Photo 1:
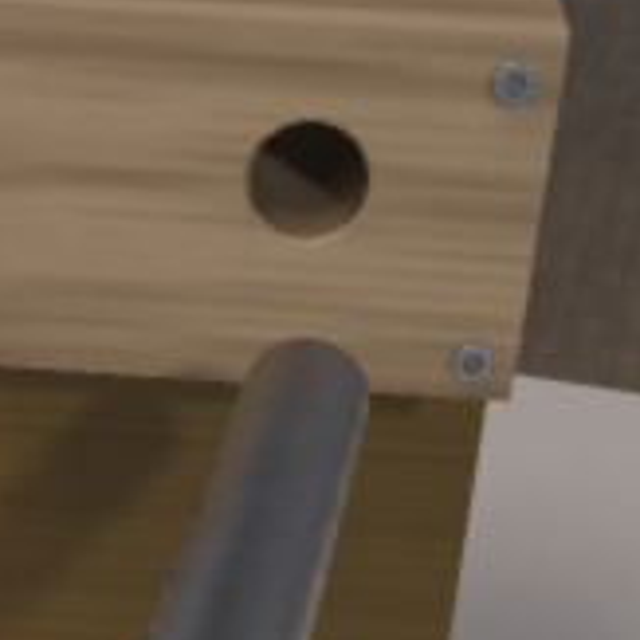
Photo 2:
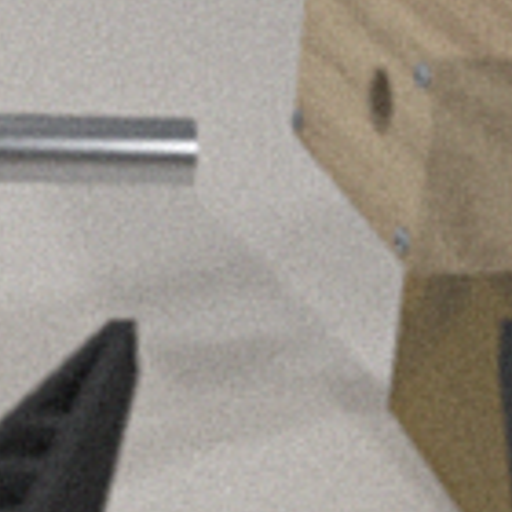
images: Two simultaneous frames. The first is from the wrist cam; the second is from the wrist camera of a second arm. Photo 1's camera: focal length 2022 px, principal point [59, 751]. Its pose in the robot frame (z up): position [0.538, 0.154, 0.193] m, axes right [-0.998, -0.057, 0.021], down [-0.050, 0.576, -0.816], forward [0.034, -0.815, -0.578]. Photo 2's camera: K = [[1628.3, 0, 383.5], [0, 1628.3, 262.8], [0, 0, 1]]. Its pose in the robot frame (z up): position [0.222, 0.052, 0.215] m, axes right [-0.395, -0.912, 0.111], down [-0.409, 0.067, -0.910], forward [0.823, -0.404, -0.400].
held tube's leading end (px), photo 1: [305, 397]
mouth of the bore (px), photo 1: [308, 183]
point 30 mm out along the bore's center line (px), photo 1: [303, 276]
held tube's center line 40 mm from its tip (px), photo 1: [247, 578]
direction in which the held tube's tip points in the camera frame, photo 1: [0.23, -0.56, 0.80]
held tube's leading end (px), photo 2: [192, 152]
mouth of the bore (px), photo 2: [379, 103]
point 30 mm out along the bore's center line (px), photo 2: [242, 104]
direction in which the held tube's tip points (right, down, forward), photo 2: [0.97, 0.00, 0.25]
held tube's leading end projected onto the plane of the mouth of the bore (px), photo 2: [376, 148]
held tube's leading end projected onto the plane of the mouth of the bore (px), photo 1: [312, 259]

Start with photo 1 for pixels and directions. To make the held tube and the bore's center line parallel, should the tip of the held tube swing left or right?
left

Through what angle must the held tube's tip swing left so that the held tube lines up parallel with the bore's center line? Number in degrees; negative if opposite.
+6.6

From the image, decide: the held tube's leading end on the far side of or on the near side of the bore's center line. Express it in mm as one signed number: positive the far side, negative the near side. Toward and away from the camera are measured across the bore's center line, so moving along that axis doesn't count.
+9.7

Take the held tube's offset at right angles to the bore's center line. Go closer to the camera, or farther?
Closer.

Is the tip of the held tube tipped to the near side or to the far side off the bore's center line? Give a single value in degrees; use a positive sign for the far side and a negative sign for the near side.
+0.2
